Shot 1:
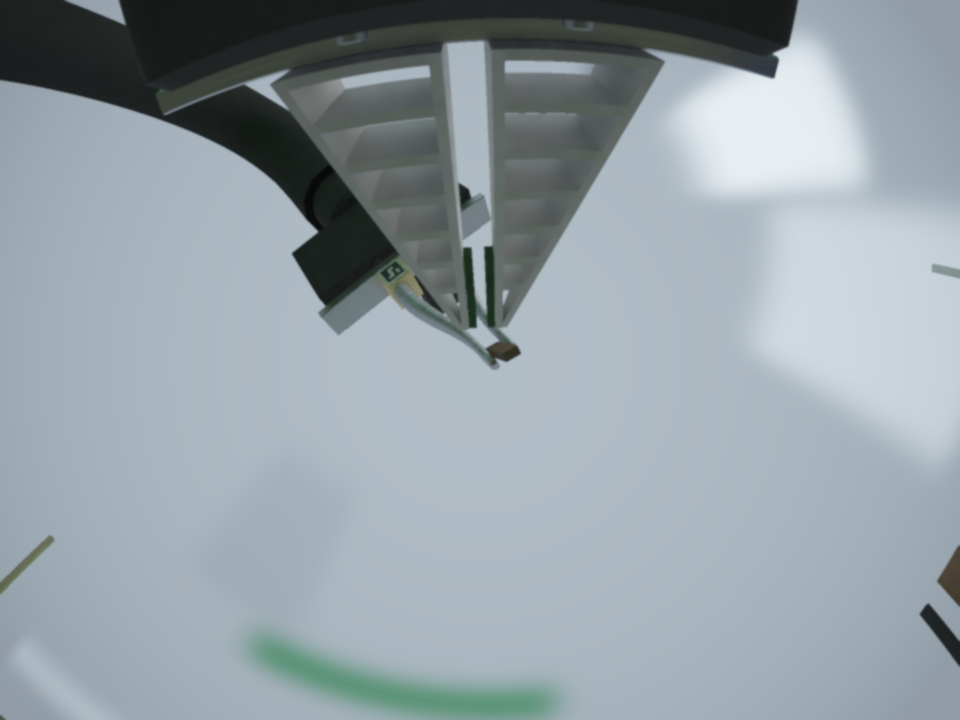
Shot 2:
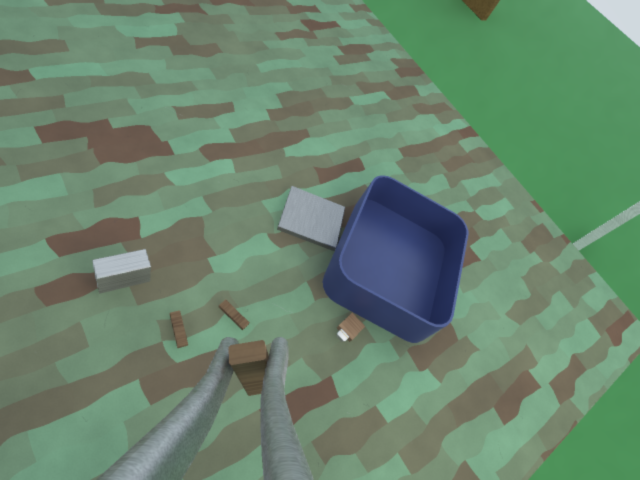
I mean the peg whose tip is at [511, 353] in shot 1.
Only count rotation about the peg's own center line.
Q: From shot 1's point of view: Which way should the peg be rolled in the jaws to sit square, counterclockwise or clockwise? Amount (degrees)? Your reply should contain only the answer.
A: 10° counterclockwise
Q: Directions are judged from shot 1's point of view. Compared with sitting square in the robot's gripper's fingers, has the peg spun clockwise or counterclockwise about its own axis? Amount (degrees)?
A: 10° clockwise
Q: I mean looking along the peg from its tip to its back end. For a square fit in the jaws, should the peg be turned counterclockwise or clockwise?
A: Counterclockwise
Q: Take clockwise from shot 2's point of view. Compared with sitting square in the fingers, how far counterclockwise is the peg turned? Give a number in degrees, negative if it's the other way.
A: 10
